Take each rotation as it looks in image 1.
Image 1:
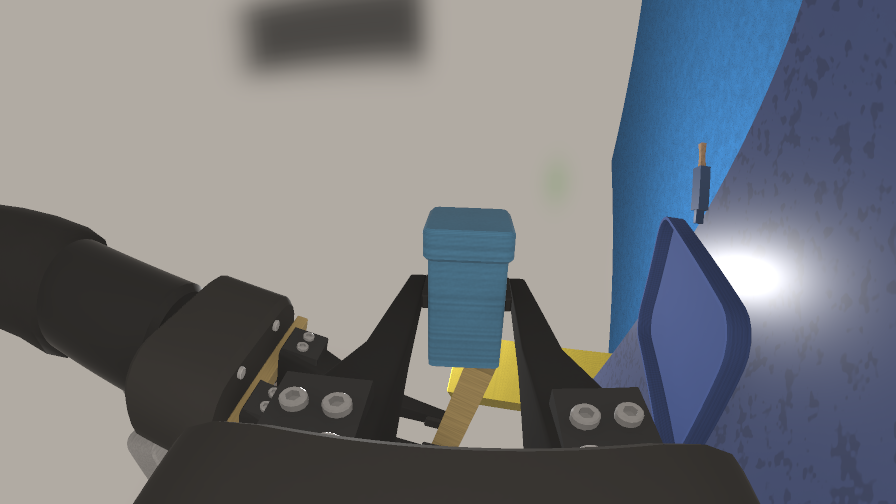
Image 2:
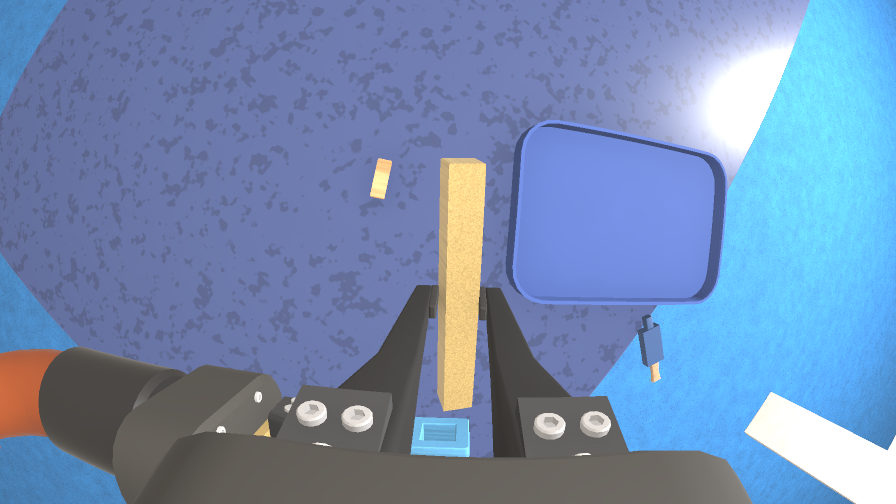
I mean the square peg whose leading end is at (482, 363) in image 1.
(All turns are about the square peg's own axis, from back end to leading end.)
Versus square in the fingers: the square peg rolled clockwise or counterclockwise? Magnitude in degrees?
16° clockwise
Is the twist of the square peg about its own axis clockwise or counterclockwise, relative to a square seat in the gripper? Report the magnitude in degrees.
16° clockwise
